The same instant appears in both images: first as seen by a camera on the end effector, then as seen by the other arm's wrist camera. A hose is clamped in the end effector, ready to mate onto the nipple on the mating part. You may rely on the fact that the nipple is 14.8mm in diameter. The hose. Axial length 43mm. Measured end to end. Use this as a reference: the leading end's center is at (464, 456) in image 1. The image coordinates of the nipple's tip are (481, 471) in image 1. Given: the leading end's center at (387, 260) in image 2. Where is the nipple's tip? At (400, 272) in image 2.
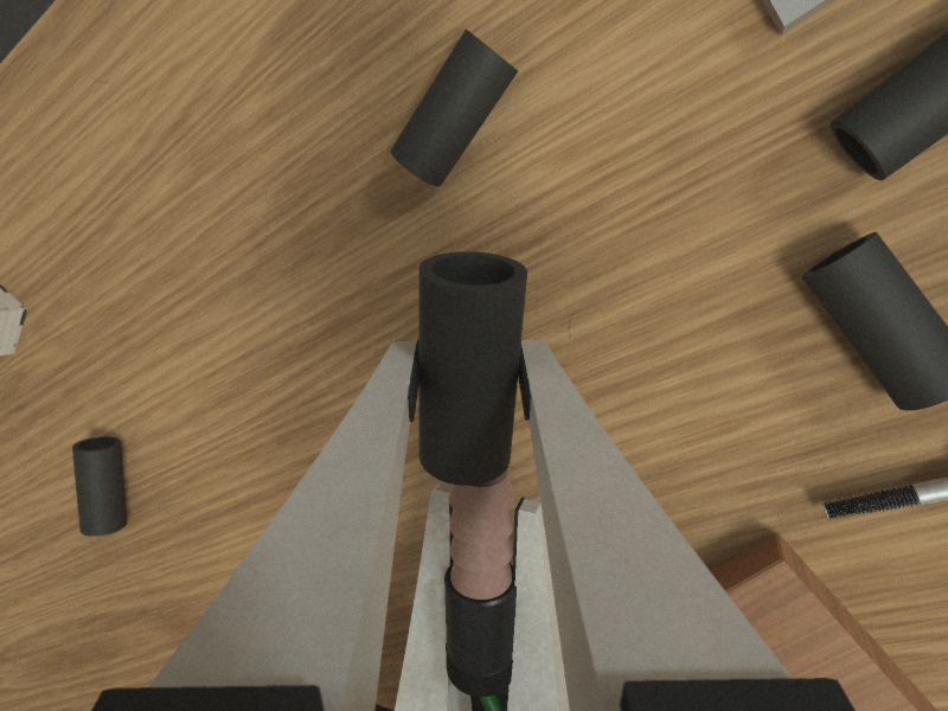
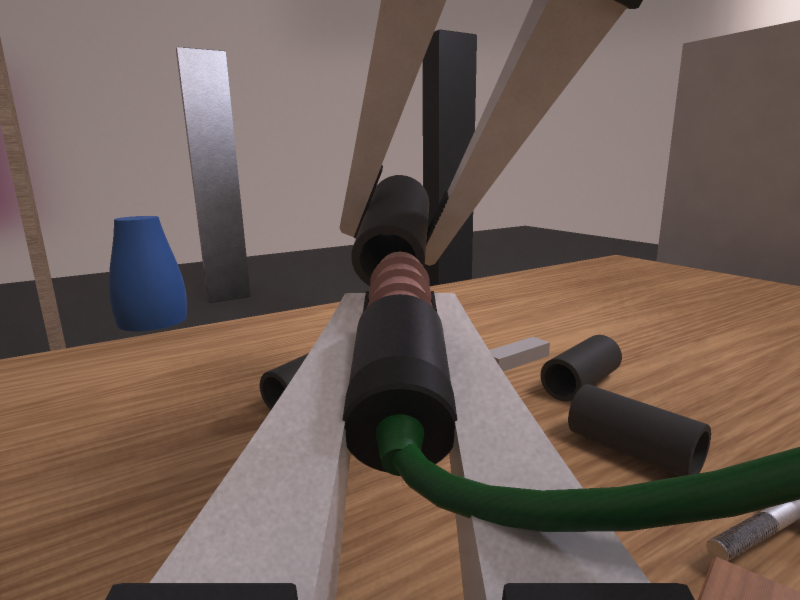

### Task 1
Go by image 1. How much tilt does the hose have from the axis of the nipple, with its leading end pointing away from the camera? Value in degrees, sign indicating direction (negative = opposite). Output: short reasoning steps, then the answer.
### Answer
Leading end at (464, 456)
30 mm back along its center line: (470, 331)
If it were straight, that would be at (463, 326)
The difference has a component of 5.0 px closer to the camera
At about 1.84 px/mm, that's 5.0 / 1.84 = 2.7 mm
Its back end leans asin(2.7 / 30) = 5° that way, so its leading end points farther from the camera
Answer: 5
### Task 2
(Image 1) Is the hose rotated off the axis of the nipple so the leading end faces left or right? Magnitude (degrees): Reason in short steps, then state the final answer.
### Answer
Leading end at (464, 456)
30 mm back along its center line: (470, 331)
If it were straight, that would be at (463, 326)
The difference has a component of 7.2 px right
At about 5.15 px/mm, that's 7.2 / 5.15 = 1.4 mm
Its back end leans asin(1.4 / 30) = 3° that way, so its leading end points left
Answer: 3° left
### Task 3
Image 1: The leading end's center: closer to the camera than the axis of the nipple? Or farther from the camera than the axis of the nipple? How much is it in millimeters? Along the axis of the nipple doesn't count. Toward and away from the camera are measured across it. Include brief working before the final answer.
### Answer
Image 1: leading end at (464, 456), nipple at (481, 471)
Image 2: leading end at (387, 260), nipple at (400, 272)
Let g be the gap along the axis, d the offset away from image 1's camera, and s the offset to the right in image 1
s ≈ -3.6 mm
In image 1 it looks 3.2 mm out along the axis: 0.82 g + 0.57 d + 0.01 s = 3.2
In image 2 it looks 3.3 mm out along the axis: 0.41 g - 0.85 d - 0.33 s = 3.3
Solving: g = 4.2 mm, d = -0.4 mm
Answer: 0.4 mm closer
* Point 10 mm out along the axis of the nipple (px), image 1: (481, 431)
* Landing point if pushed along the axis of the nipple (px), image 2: (387, 266)
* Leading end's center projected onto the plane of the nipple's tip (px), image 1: (465, 472)
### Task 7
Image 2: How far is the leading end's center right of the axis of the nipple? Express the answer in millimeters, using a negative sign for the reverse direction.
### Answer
-3.3
